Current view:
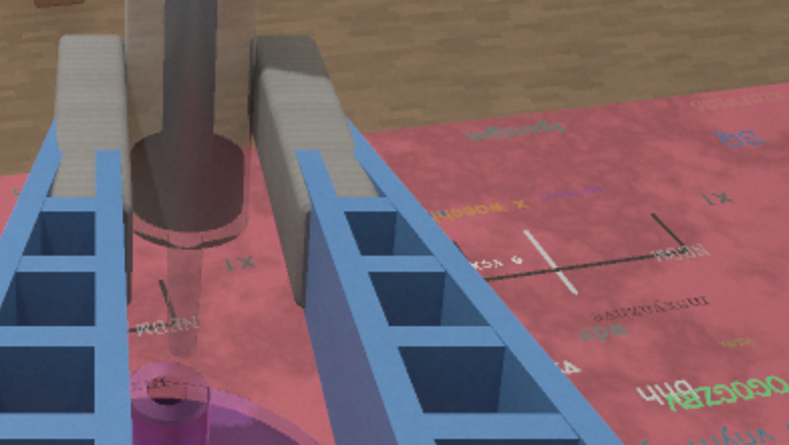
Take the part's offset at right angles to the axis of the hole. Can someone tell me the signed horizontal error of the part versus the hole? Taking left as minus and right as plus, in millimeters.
+2 mm

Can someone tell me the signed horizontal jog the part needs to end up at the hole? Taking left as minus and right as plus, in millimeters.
-2 mm

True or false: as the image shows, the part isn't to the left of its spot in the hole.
True

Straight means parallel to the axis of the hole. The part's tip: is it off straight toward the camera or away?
Toward, by 6°.

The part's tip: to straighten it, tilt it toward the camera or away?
Away, by 6°.

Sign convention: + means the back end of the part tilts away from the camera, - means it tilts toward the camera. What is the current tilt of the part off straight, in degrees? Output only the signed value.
+6

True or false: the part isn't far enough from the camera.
False

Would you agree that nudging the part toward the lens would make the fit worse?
No
